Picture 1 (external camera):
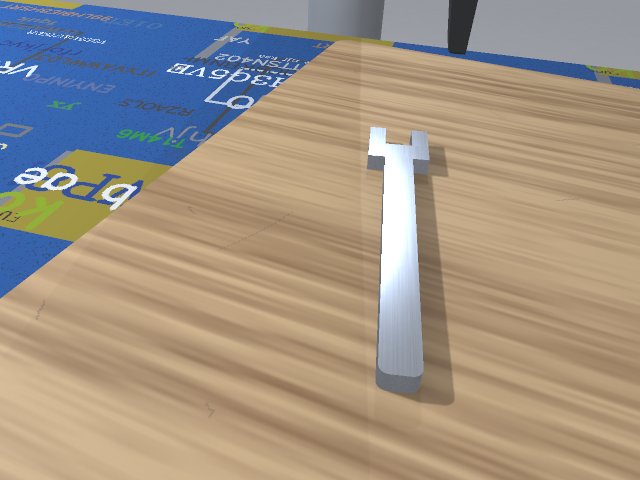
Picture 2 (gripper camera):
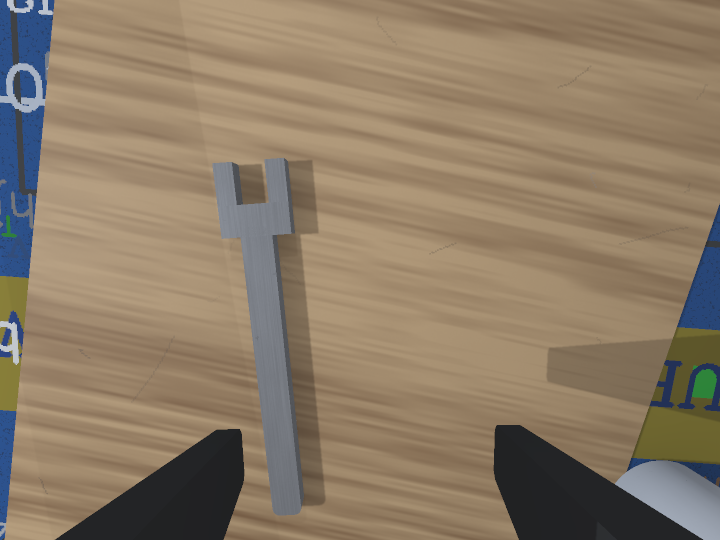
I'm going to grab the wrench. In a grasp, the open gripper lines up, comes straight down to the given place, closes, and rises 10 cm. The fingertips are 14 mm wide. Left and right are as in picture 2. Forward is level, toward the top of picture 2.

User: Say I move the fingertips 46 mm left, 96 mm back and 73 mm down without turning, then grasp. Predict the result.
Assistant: The fingers miss it, and close on air.

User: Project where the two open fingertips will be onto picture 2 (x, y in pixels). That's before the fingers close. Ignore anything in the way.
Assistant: (208, 536) and (334, 534)

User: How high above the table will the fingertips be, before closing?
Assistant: 6 mm

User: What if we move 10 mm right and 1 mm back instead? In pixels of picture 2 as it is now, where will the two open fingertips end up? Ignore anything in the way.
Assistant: (284, 456) and (536, 452)

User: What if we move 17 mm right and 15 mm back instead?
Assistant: (313, 508) and (559, 505)
